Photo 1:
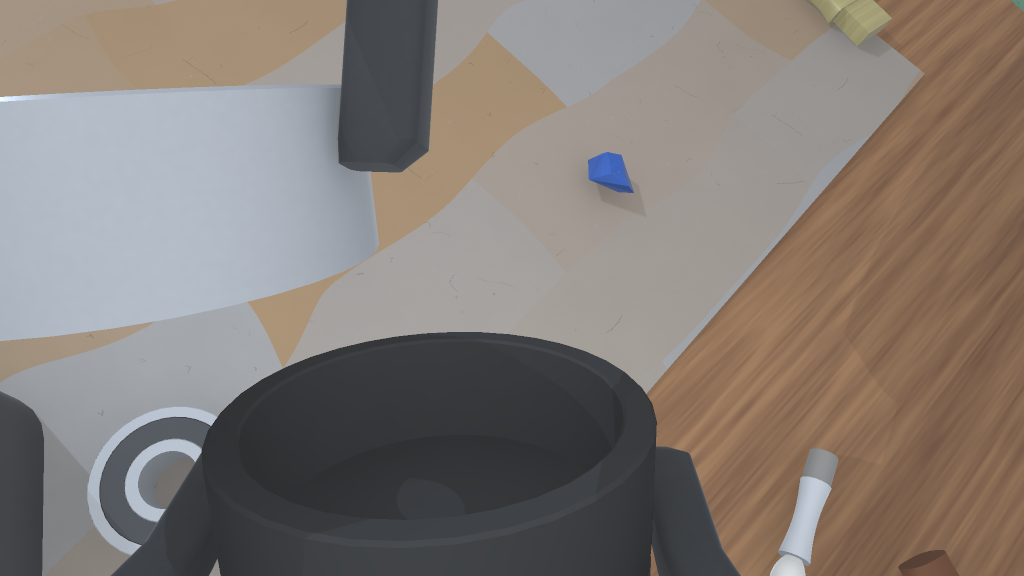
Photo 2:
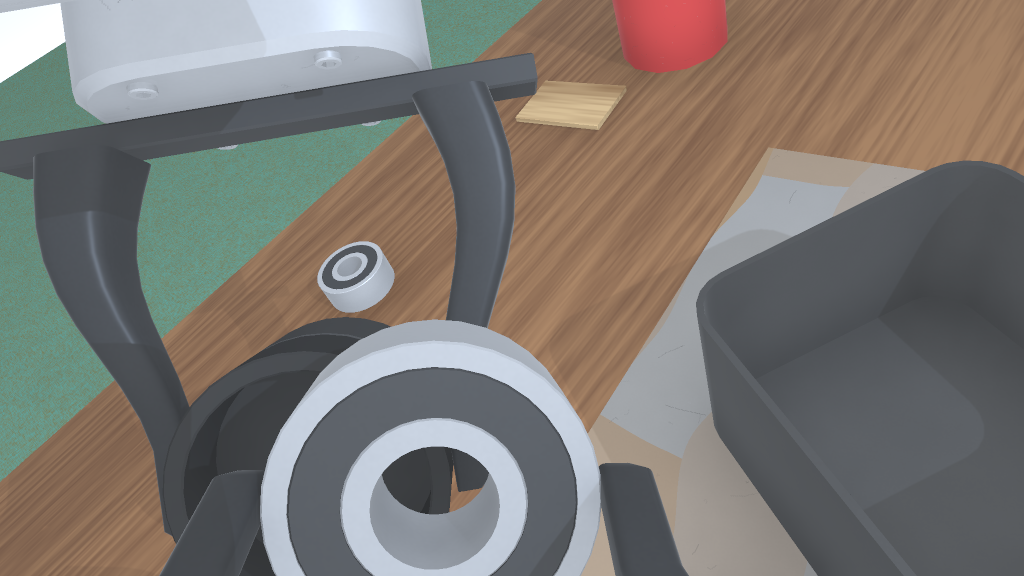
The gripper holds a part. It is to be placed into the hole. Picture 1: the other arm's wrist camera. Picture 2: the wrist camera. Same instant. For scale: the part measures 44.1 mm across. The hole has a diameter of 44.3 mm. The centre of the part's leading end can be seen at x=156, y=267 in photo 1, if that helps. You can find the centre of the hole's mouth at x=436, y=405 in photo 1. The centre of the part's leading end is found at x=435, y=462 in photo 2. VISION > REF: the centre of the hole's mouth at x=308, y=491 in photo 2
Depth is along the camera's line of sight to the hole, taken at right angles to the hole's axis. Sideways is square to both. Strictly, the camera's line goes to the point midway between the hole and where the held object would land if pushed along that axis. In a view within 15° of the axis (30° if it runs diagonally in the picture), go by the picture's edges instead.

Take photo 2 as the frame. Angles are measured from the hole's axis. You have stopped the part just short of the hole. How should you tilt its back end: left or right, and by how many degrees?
Left, 3°
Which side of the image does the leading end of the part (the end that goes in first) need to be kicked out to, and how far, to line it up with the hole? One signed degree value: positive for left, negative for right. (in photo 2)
-3°
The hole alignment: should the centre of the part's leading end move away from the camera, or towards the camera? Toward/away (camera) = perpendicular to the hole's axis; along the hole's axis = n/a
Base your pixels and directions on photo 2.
away
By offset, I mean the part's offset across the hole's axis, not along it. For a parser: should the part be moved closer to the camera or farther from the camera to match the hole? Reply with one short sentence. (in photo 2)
It should be moved farther from the camera.
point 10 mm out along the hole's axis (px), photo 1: x=431, y=326
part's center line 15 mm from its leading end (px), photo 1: x=123, y=112
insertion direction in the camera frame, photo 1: [0.02, 0.96, 0.28]
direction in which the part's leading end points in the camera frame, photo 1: [0.07, 0.96, 0.26]
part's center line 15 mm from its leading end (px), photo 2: x=435, y=505
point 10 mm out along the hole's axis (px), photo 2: x=293, y=516
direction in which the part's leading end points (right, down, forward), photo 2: [-0.10, -0.12, 0.99]
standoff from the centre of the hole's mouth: 19.8 mm
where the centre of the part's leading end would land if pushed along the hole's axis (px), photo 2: x=441, y=422
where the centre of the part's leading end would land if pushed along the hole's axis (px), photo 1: x=187, y=443
